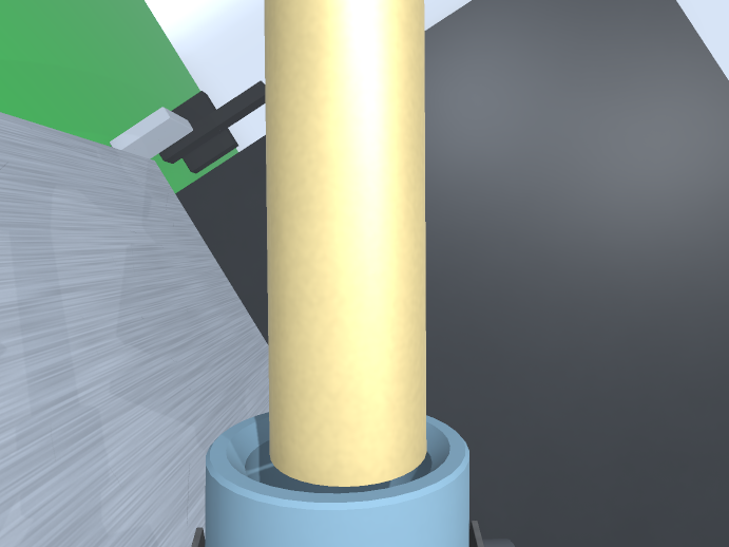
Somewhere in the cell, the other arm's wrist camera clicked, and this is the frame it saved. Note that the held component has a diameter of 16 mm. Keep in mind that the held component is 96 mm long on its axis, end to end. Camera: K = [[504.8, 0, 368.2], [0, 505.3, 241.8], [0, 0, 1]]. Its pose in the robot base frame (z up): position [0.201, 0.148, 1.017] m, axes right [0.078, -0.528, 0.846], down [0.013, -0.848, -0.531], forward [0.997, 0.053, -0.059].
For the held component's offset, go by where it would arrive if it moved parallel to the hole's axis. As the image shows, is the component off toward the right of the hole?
Yes

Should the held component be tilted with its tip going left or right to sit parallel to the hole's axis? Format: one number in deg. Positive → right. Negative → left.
-1

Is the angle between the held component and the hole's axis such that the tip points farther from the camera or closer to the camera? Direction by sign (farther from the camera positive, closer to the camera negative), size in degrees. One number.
2

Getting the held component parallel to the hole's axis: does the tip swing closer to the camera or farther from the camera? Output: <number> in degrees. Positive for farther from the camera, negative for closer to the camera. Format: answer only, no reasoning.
-2

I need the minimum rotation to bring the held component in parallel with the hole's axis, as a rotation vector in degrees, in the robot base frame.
[1, 1, -2]

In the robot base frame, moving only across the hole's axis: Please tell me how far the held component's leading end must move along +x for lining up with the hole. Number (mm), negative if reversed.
3

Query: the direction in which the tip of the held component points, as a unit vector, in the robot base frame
[0.04, -0.85, -0.53]

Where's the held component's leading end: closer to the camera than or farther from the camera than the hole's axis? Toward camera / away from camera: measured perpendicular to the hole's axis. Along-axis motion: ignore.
closer

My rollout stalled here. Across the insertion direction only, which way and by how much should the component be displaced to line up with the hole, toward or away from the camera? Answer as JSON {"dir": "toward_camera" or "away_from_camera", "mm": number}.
{"dir": "away_from_camera", "mm": 3}
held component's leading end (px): (348, 447)
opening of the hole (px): (339, 440)
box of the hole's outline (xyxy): [245, 411, 431, 482]
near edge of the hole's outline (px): (338, 483)
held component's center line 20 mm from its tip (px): (346, 253)
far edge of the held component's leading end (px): (348, 418)
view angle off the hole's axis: 69 deg

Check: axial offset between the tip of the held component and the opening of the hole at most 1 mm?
yes
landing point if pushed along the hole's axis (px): (348, 451)
